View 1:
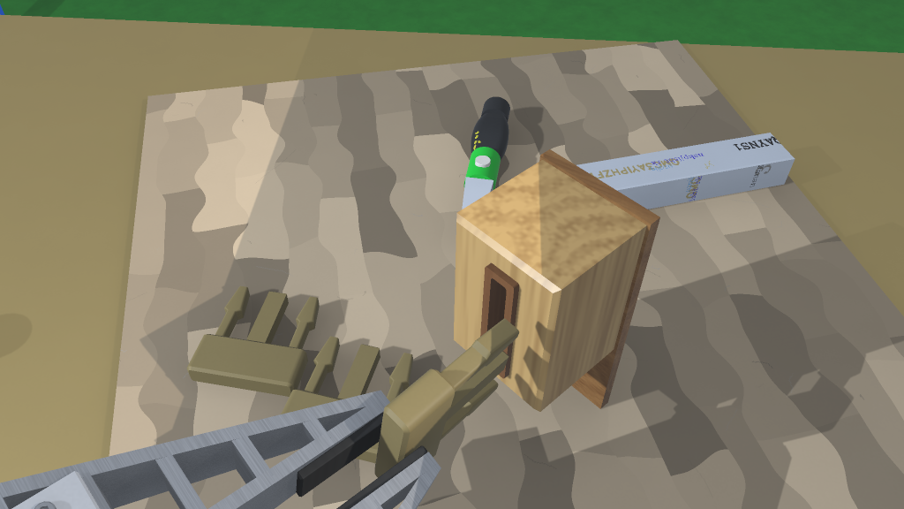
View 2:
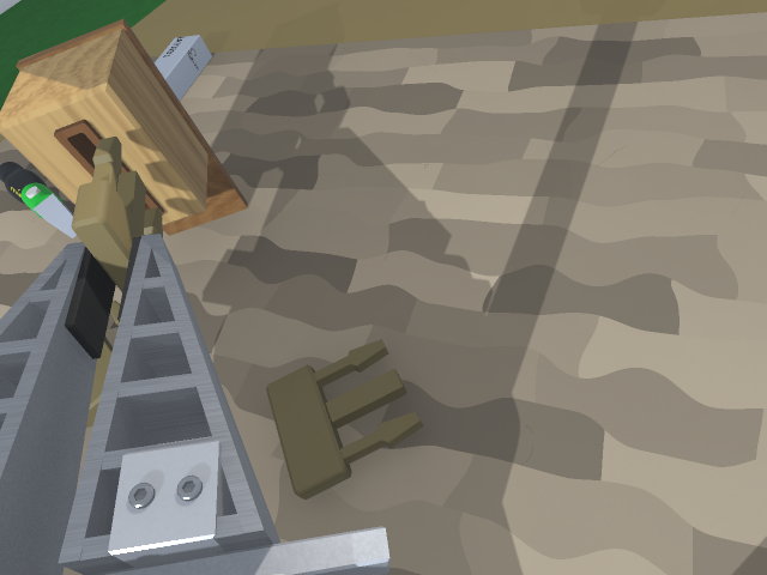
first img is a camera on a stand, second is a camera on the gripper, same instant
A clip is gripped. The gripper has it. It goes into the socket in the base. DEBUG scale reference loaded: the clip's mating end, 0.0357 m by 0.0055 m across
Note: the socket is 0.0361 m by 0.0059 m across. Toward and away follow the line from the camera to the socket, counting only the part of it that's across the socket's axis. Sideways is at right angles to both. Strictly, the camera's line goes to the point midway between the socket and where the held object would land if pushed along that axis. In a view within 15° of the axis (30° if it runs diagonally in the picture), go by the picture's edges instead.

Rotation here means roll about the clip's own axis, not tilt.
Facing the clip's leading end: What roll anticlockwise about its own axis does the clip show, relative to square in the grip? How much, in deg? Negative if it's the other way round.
-5

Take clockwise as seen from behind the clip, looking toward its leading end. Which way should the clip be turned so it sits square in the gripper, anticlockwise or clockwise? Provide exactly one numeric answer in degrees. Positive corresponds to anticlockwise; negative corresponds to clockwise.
-5

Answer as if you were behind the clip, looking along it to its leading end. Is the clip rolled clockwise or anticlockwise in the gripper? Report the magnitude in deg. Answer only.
anticlockwise, 5 deg

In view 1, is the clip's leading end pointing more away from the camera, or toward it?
away
